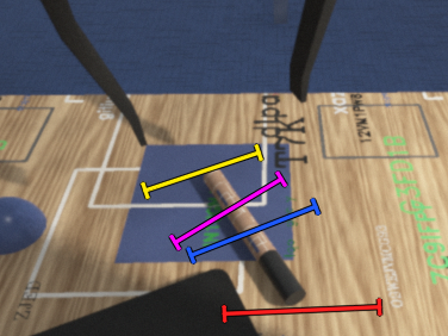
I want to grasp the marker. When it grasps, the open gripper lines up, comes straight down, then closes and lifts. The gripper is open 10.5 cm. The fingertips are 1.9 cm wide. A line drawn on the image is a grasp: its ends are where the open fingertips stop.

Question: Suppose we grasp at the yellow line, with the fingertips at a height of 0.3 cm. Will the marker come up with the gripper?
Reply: No
